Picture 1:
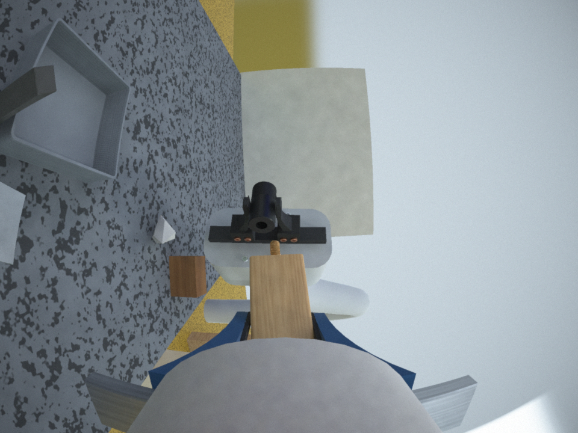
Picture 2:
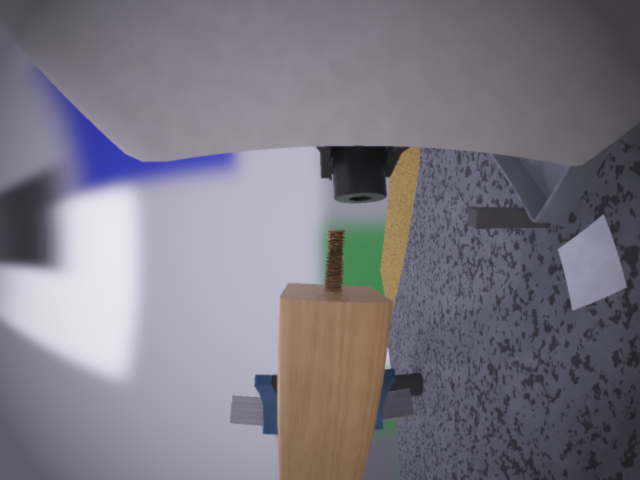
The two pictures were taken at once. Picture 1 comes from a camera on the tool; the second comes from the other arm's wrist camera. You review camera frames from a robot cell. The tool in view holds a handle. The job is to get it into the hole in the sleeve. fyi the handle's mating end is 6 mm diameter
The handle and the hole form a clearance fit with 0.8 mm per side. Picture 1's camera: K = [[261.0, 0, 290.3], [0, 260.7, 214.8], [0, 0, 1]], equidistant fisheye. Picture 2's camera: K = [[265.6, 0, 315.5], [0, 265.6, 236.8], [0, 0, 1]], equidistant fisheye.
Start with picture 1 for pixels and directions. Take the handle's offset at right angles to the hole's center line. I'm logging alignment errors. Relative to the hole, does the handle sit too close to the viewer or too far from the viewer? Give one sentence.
It sits too far from the viewer.

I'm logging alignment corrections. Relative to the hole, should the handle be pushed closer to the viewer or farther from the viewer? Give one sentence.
It should be pushed closer to the viewer.

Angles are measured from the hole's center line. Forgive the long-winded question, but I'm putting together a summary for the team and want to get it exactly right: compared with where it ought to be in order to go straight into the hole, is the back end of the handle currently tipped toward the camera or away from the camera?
Toward

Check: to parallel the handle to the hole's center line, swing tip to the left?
no
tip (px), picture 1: (274, 243)
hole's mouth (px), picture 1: (261, 225)
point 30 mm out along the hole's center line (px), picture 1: (258, 266)
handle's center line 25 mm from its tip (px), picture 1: (277, 278)
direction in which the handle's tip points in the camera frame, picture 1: [-0.09, -0.74, 0.67]
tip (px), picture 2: (336, 230)
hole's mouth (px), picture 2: (360, 198)
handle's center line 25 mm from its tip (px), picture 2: (331, 312)
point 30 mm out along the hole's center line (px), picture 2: (363, 292)
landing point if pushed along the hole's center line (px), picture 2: (335, 196)
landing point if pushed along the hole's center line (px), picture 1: (275, 230)
